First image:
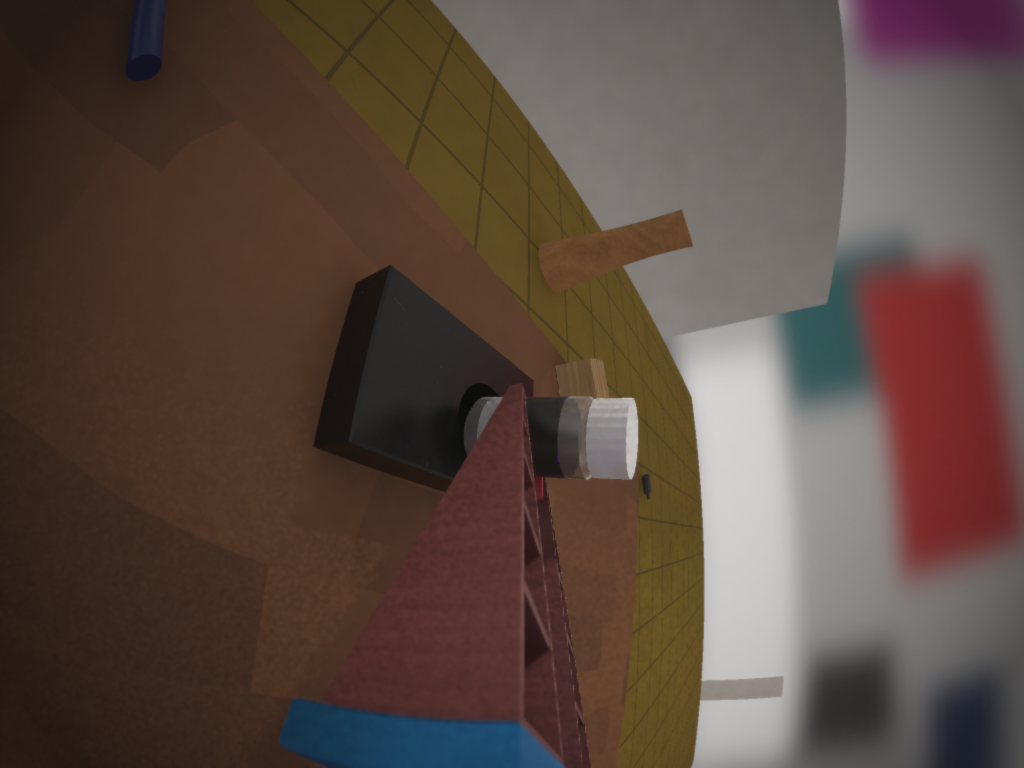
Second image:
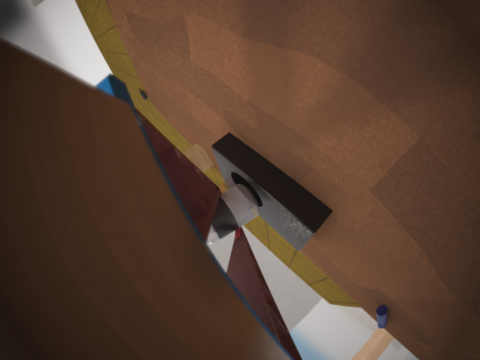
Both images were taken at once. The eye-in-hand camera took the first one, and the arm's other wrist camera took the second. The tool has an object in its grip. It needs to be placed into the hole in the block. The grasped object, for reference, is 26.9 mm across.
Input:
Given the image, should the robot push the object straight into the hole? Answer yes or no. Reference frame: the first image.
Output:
No. Tilt the object's back end 9° up in the image and 5° towards the camera, pivoting on its leading end. Move the object 12 mm away from the camera. Then slide it straight in.
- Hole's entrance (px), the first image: (486, 427)
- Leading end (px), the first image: (480, 434)
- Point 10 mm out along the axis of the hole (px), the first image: (508, 424)
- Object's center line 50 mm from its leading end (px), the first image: (619, 438)
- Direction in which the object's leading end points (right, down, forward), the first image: [-0.91, 0.02, 0.42]
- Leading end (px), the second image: (249, 198)
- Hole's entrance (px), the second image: (246, 189)
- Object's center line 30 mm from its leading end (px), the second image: (214, 220)
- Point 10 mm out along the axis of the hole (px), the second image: (236, 198)
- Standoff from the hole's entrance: 5 mm
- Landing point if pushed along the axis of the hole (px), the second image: (254, 194)
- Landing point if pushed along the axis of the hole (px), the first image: (469, 436)
